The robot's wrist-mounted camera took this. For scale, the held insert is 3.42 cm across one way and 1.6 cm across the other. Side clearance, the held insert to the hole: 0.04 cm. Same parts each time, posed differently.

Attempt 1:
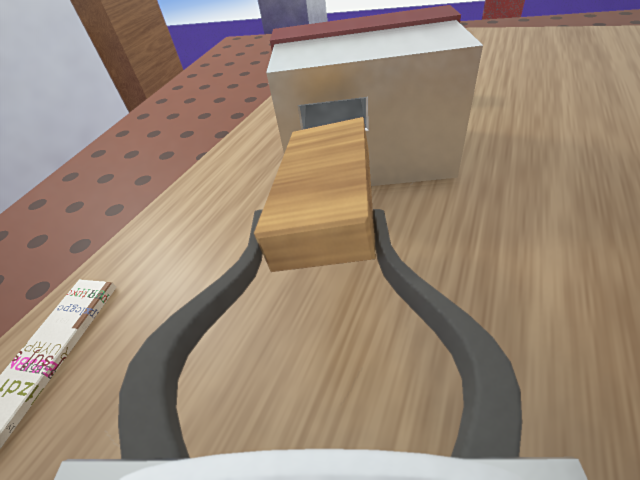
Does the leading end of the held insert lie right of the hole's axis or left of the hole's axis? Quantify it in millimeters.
left, 2.1 mm
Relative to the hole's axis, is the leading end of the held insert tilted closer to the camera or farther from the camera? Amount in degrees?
farther, 7°
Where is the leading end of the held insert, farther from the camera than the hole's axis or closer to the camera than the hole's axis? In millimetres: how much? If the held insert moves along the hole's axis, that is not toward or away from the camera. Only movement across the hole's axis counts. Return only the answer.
closer, 1.4 mm
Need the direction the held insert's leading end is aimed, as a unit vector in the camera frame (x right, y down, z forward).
[0.08, -0.61, 0.79]

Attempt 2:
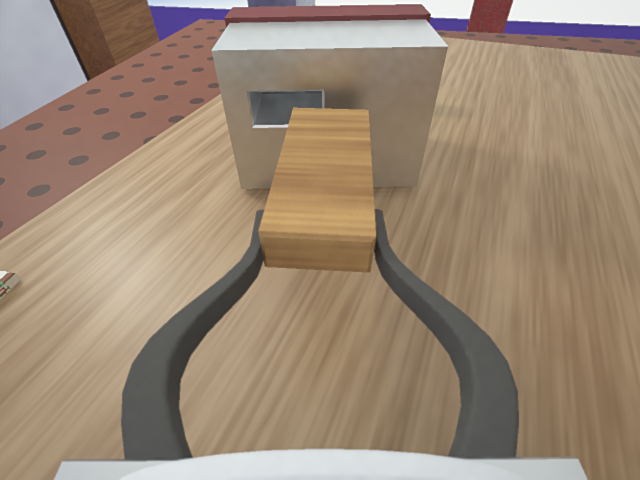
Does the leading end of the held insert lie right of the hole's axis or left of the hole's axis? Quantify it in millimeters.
right, 21.3 mm
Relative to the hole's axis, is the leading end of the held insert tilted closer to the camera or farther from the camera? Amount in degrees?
0°
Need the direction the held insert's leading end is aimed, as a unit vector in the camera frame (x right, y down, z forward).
[0.07, -0.71, 0.70]

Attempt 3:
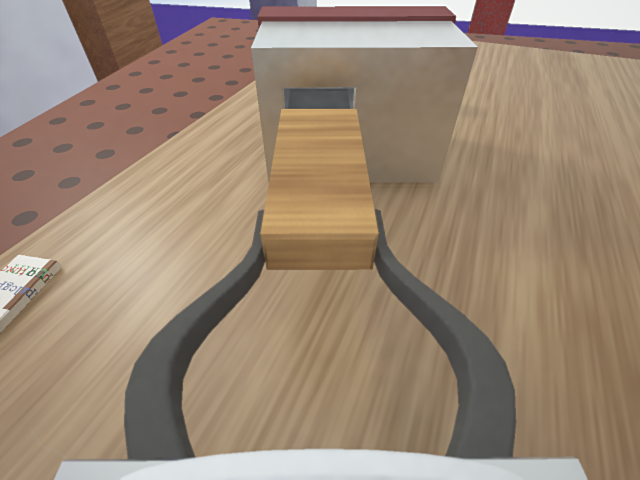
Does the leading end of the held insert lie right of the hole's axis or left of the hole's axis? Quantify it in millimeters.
0.0 mm
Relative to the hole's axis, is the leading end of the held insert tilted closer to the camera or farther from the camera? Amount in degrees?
0°
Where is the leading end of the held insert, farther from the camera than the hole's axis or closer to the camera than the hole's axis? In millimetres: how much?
0.0 mm
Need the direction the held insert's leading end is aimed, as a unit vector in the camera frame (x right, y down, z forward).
[0.00, -0.71, 0.71]

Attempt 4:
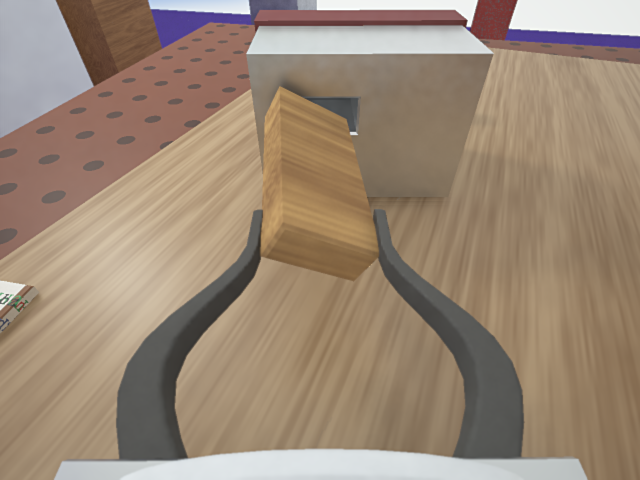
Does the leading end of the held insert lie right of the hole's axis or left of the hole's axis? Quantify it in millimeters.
left, 6.7 mm
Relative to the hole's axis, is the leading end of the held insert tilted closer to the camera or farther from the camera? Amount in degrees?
closer, 4°
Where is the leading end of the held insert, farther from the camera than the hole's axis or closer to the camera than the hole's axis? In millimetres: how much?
closer, 1.2 mm
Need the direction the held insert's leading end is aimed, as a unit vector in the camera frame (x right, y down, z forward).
[-0.09, -0.75, 0.66]

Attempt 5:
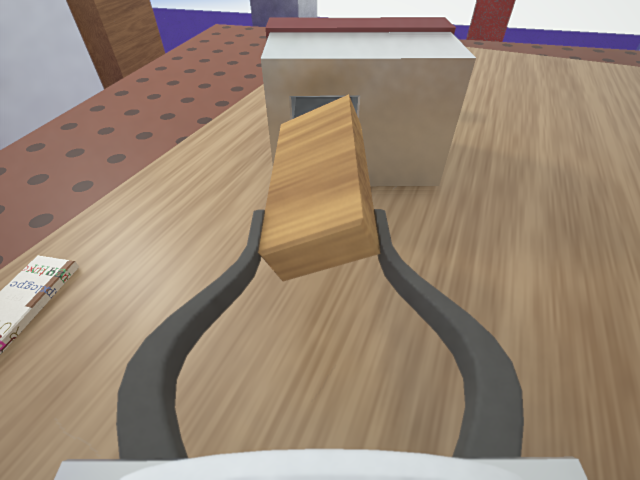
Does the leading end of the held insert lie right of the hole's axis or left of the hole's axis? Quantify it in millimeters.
left, 1.9 mm
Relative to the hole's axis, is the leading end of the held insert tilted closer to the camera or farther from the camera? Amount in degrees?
closer, 1°
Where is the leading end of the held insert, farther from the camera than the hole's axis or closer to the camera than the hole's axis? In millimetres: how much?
closer, 6.6 mm
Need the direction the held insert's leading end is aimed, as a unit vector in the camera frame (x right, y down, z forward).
[0.01, -0.71, 0.70]
